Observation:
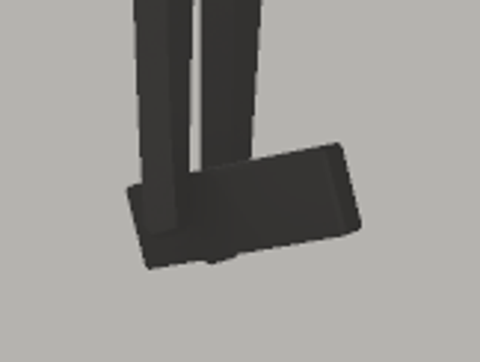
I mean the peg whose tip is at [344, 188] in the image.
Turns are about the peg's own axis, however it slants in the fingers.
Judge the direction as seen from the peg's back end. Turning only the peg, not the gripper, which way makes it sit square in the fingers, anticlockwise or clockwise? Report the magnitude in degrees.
31 deg anticlockwise
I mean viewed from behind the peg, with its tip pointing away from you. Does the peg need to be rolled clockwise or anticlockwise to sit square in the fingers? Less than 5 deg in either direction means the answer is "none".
anticlockwise
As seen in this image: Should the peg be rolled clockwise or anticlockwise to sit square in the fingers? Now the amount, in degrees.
31 deg clockwise
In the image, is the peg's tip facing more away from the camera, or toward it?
toward
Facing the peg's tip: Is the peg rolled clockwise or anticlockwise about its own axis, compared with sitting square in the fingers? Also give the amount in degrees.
31 deg anticlockwise
